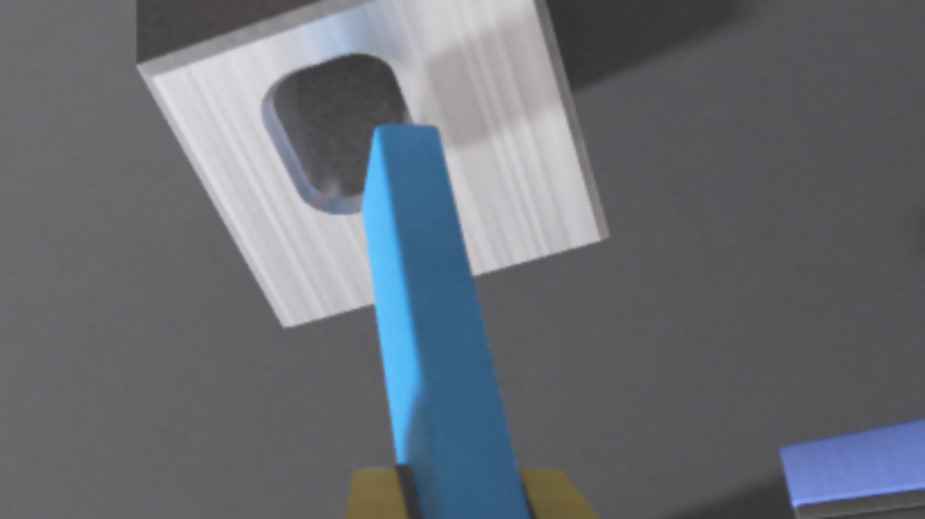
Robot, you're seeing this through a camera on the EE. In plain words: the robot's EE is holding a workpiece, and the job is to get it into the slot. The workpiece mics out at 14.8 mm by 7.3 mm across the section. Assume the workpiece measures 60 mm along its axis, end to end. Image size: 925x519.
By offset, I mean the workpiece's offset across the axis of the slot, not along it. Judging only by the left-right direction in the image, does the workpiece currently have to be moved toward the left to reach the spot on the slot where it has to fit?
Yes

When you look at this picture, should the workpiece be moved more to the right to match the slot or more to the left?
left

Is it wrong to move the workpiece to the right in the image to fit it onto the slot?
Yes

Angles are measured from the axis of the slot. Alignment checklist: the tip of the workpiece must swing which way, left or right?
left

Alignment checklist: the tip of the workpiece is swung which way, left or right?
right

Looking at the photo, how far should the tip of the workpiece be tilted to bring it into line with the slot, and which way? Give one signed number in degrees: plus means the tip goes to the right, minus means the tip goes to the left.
-2°

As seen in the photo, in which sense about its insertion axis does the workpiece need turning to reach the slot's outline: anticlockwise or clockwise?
anticlockwise
